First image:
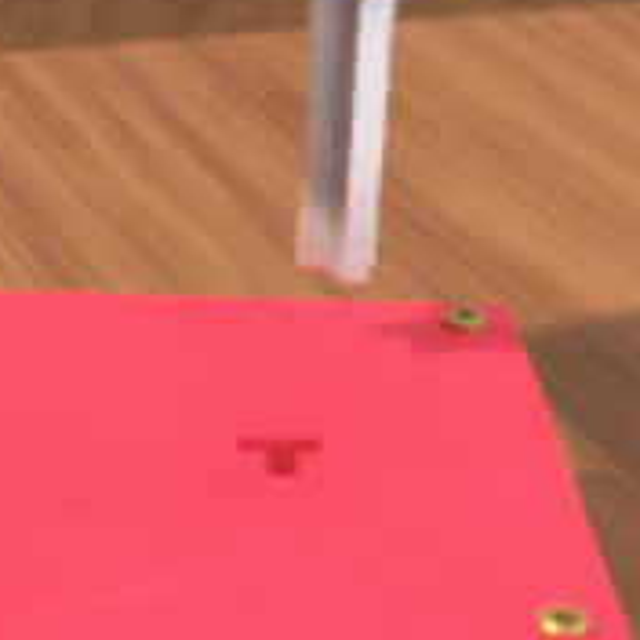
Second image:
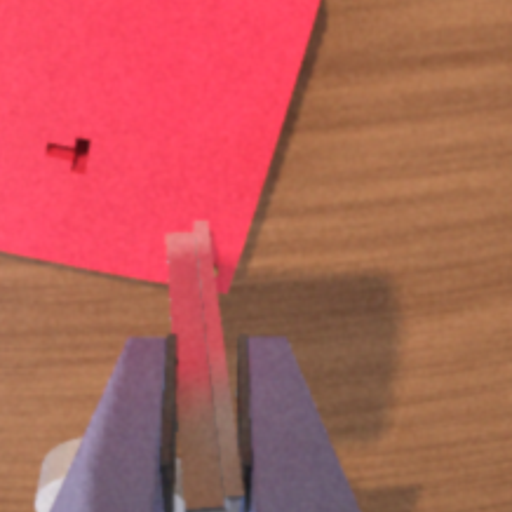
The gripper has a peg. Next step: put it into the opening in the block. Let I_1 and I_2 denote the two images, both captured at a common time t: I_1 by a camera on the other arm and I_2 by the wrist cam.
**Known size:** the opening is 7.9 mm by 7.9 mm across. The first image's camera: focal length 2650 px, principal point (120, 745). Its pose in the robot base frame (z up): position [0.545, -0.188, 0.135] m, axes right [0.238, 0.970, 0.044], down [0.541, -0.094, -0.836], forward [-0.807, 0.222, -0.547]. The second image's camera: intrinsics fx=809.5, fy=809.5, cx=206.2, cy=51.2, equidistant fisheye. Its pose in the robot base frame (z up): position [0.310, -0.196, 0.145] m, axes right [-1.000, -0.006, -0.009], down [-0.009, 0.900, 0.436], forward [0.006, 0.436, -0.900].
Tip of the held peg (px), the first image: (342, 274)
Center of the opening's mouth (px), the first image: (282, 457)
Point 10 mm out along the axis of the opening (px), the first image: (290, 358)
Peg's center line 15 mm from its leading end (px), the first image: (352, 124)
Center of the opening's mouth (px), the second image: (67, 153)
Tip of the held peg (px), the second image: (186, 236)
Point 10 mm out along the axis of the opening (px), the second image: (58, 185)
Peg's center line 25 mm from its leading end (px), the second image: (196, 336)
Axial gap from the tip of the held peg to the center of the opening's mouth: 8.1 mm
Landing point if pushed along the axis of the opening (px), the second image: (187, 209)
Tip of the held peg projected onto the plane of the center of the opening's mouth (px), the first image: (335, 350)
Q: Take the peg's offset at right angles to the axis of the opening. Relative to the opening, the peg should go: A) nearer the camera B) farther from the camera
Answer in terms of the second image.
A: A
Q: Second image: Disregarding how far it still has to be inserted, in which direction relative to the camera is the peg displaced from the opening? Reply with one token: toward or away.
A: away
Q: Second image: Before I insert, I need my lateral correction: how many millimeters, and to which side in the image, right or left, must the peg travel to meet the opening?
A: 23.6 mm, left
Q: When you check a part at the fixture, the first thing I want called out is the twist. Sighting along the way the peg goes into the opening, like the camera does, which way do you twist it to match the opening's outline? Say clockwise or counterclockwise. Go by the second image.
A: clockwise
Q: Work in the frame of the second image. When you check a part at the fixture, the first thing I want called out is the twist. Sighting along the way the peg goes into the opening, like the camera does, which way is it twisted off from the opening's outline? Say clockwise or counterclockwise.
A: counterclockwise
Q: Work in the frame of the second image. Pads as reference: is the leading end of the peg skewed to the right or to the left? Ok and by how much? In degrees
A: Left, 5°
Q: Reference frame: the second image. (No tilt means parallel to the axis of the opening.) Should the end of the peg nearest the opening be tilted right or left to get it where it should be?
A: right
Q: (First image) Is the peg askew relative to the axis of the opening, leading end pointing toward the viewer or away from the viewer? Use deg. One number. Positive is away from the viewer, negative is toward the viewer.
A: -5
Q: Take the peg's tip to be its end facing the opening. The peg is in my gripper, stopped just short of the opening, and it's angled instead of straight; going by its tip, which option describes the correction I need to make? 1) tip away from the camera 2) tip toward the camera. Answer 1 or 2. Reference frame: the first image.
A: 1
